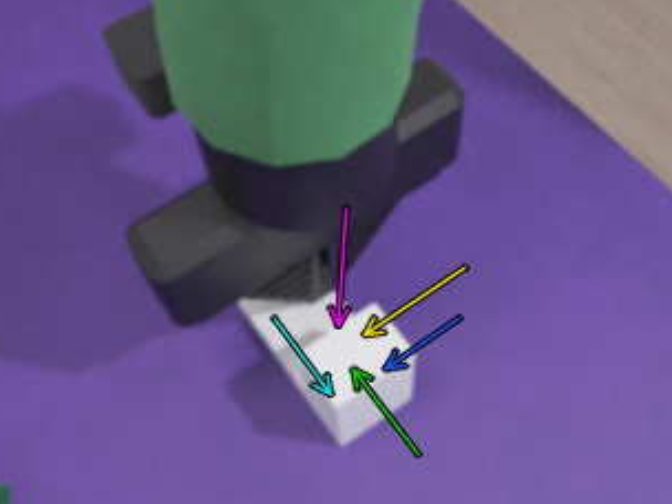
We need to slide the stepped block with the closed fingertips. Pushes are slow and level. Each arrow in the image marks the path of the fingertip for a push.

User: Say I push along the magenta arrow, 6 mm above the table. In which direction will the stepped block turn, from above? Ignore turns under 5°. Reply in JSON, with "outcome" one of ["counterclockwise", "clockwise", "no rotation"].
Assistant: {"outcome": "counterclockwise"}
